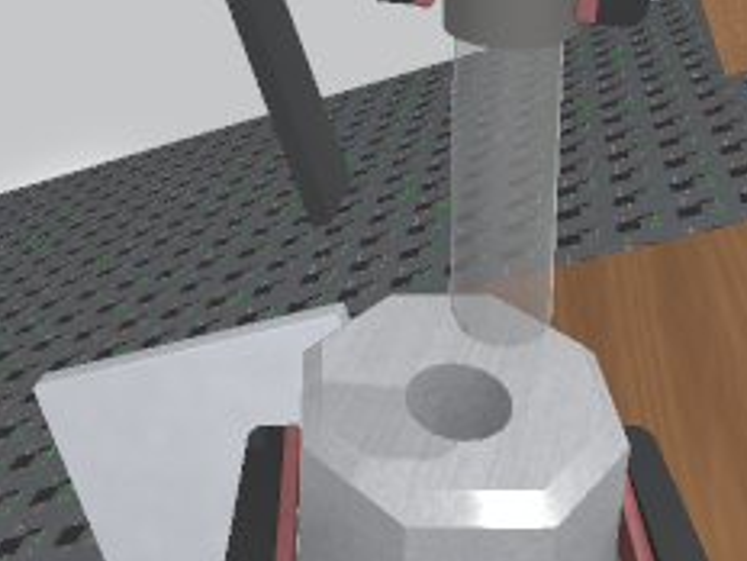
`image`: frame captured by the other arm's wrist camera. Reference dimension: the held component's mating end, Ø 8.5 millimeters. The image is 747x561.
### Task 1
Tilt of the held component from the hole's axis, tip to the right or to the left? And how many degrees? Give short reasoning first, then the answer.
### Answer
Tip at (500, 317)
20 mm back along its center line: (506, 101)
If it were straight, that would be at (519, 102)
The difference has a component of 13.6 px to the left
At about 12.75 px/mm, that's 13.6 / 12.75 = 1.1 mm
Its tail end leans asin(1.1 / 20) = 3° that way, so its tip points to the right
So: 3° right

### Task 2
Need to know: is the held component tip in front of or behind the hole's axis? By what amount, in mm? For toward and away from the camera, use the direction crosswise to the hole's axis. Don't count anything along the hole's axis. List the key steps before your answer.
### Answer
Tip at (500, 317), hole at (458, 400)
Gap along the axis ≈ 11.6 mm
Pushed straight in, it lands at (490, 429)
Its miss has a component of 23.8 px toward the viewer
Scale that way ≈ 8.0 px/mm
Offset = 23.8 / 8.0 = 3.0 mm
So: 3.0 mm in front
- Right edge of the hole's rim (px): (512, 408)
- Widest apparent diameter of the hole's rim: 109 px
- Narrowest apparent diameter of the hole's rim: 76 px
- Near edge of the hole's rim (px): (454, 440)
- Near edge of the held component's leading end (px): (499, 346)
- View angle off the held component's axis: 54°
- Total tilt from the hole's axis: 3°
